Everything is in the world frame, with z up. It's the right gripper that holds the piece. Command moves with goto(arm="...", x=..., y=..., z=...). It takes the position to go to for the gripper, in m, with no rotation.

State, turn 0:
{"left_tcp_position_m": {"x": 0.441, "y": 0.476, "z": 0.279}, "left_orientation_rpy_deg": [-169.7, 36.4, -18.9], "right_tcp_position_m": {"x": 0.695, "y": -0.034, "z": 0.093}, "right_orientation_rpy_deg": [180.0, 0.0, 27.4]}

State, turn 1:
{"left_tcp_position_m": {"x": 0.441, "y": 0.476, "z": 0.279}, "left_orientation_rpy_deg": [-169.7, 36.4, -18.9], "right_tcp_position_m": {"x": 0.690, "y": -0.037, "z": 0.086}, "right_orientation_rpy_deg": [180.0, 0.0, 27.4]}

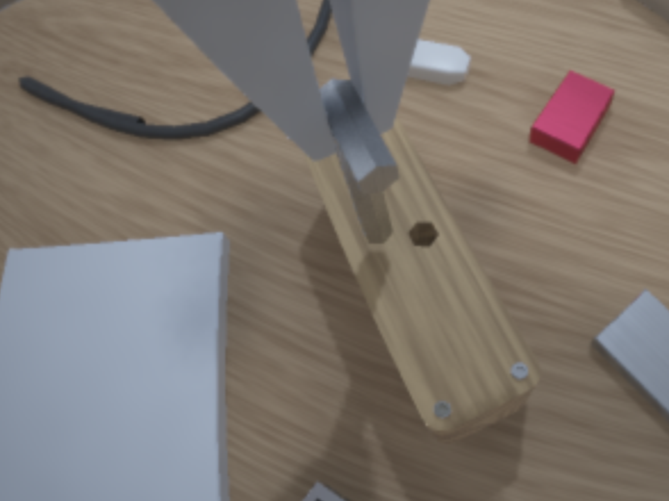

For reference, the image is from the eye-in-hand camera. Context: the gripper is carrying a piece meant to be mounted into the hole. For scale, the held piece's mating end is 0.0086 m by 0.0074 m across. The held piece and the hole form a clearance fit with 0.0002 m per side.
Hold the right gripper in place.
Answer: goto(arm="right", x=0.690, y=-0.037, z=0.086)
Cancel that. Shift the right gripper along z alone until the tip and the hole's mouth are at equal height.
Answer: goto(arm="right", x=0.690, y=-0.037, z=0.078)
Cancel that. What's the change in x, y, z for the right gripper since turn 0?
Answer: {"x": -0.005, "y": -0.003, "z": -0.007}
